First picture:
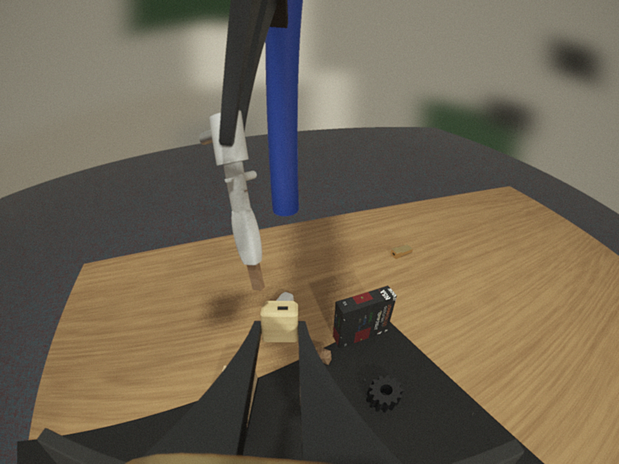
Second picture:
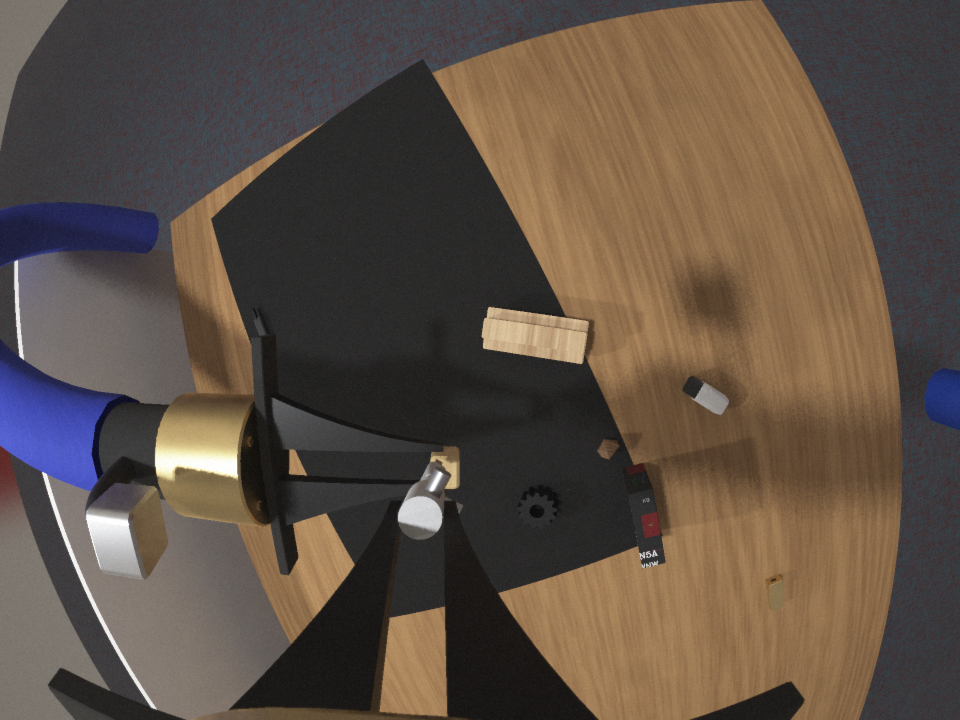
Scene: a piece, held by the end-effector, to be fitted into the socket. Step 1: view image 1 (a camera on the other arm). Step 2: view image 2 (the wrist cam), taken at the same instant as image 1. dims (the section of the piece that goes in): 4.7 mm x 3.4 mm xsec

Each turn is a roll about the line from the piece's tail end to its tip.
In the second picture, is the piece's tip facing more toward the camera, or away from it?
away

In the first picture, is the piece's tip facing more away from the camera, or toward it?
away

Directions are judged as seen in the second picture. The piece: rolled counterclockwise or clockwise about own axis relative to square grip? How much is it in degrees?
27.4° clockwise

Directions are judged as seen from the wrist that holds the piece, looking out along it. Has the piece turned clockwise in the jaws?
yes
